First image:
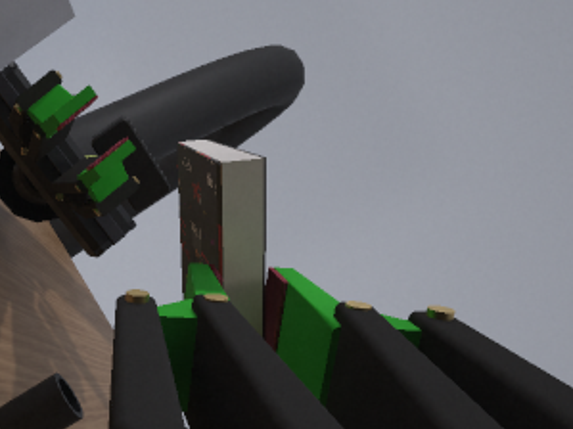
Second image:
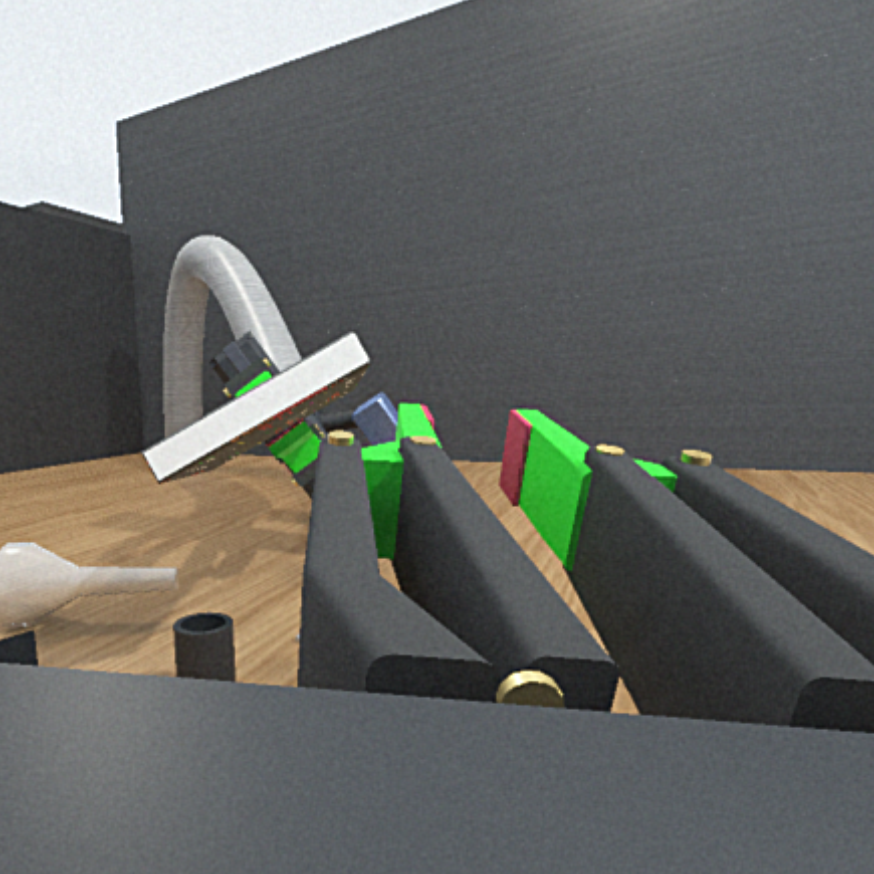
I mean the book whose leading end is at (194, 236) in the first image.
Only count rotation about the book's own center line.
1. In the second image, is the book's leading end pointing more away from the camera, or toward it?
Toward
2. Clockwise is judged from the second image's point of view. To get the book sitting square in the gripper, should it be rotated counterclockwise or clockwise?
Counterclockwise
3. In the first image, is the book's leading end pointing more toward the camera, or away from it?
Away
